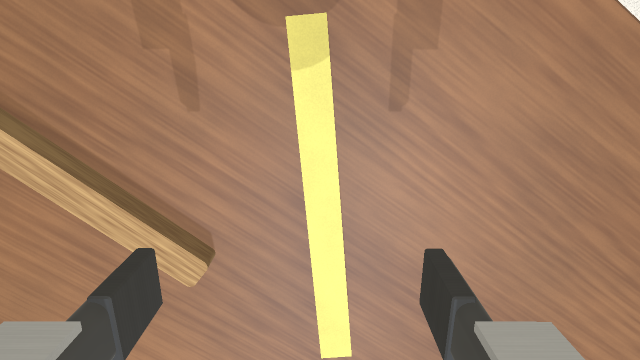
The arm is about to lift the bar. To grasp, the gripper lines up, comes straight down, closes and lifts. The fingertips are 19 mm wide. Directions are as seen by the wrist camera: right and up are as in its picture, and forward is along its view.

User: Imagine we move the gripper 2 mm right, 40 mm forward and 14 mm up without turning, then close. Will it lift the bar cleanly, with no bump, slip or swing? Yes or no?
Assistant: No

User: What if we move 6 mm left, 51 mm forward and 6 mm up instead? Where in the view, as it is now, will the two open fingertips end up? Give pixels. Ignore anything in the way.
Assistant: (194, 236) and (380, 236)

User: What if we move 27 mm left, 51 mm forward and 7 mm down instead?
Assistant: (150, 263) and (336, 263)

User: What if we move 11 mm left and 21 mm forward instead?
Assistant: (156, 262) and (380, 262)

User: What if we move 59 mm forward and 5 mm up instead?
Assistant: (211, 236) and (388, 236)
